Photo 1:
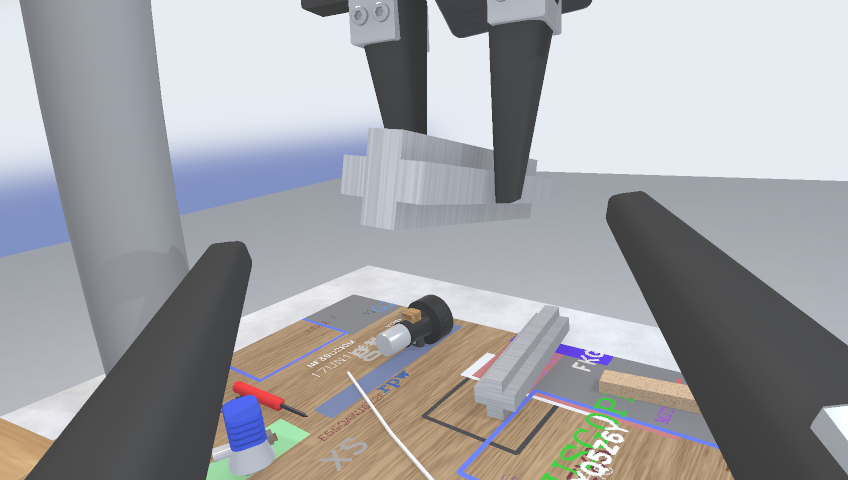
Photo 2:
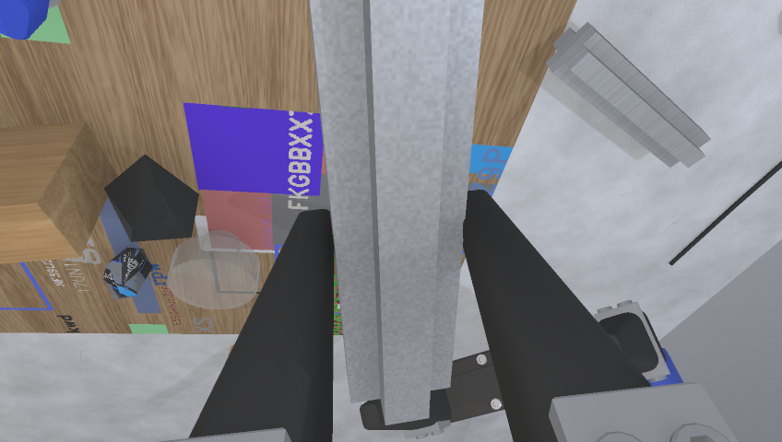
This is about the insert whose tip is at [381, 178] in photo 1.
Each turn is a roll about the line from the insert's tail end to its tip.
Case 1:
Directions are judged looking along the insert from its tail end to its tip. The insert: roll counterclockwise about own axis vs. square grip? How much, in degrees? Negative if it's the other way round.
+7
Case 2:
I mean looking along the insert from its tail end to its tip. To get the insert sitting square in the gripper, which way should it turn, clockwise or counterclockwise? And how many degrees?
7° clockwise
